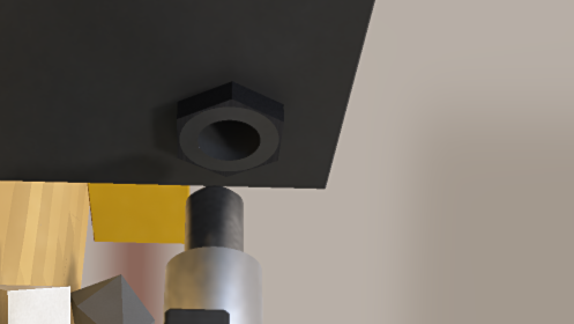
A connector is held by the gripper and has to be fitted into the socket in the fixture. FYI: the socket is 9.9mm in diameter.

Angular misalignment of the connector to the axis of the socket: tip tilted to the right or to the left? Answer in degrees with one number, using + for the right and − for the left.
0.0

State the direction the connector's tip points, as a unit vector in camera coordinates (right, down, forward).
[0.02, -0.90, 0.44]

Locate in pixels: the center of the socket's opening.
(229, 140)

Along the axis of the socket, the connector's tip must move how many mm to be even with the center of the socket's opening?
5.5 mm

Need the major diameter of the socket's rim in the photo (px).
63 px

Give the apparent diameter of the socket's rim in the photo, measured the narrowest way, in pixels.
40 px

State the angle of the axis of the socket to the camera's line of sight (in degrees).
51.0 degrees

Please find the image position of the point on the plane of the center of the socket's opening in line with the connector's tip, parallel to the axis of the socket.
(215, 169)

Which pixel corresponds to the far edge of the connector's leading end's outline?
(214, 208)

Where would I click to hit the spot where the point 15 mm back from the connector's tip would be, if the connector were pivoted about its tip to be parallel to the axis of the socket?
(213, 277)

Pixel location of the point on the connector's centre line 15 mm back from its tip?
(213, 277)

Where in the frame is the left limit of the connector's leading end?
(194, 197)

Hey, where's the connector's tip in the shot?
(214, 197)

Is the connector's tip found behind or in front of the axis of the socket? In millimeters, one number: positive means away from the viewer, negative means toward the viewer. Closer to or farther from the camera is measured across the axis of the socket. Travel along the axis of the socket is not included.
7.5

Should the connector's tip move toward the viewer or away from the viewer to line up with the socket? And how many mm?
toward, 7.5 mm

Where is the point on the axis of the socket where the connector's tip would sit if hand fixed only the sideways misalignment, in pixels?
(228, 169)
